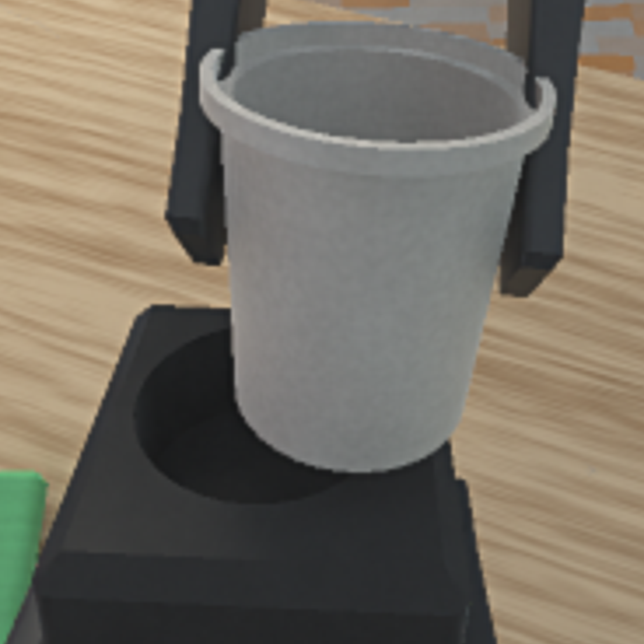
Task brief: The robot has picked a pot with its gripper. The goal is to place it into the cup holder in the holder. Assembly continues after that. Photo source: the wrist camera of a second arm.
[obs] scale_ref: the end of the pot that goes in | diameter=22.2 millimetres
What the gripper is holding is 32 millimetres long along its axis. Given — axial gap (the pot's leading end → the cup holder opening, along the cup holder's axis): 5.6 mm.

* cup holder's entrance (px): x=263, y=401
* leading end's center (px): x=350, y=382
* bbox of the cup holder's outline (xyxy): [134, 324, 387, 503]
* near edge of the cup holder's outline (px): x=252, y=504
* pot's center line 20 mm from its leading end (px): x=366, y=203
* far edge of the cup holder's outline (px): x=270, y=324
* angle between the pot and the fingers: 48°
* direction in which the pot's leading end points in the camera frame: [-0.06, 0.89, 0.45]
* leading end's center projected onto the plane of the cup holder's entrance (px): x=347, y=425
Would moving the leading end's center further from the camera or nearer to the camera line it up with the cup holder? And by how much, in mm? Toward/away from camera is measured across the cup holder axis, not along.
3 mm further
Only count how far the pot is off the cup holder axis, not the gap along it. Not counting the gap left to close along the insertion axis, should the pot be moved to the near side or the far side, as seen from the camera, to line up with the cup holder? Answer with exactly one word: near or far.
far
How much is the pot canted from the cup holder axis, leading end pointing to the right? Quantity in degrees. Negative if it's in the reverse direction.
-1
